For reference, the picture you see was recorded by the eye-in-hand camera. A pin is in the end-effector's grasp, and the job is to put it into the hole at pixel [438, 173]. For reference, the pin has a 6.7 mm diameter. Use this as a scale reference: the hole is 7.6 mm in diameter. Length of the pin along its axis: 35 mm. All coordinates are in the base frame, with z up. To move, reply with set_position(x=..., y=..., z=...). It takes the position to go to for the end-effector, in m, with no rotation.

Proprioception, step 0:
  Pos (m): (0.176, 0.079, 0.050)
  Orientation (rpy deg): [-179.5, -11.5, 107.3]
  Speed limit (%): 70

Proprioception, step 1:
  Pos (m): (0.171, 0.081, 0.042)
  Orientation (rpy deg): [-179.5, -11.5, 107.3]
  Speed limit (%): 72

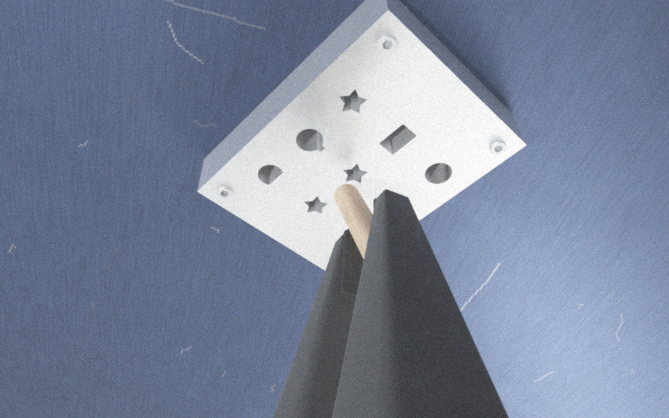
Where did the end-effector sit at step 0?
(0.176, 0.079, 0.050)

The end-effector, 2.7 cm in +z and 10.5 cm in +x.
set_position(x=0.276, y=0.081, z=0.069)
